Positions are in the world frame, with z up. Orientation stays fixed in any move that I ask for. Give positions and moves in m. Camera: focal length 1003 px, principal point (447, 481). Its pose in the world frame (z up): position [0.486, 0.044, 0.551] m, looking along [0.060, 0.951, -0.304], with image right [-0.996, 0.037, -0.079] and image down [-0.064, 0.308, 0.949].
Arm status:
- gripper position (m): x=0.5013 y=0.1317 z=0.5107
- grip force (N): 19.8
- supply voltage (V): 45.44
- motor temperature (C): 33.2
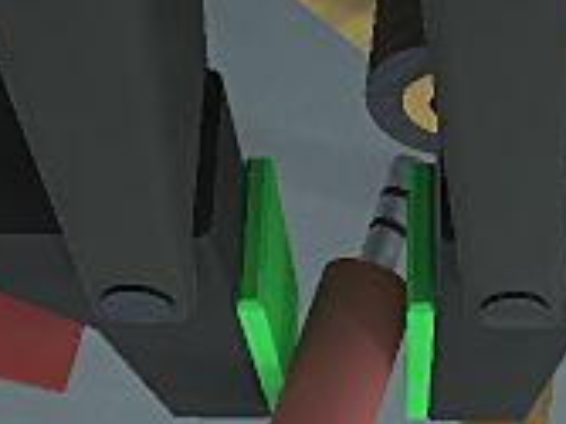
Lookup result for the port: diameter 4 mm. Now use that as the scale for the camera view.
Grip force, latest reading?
19.8 N

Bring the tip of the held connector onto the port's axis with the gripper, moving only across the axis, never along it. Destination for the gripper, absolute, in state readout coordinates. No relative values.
x=0.4985 y=0.1347 z=0.5107
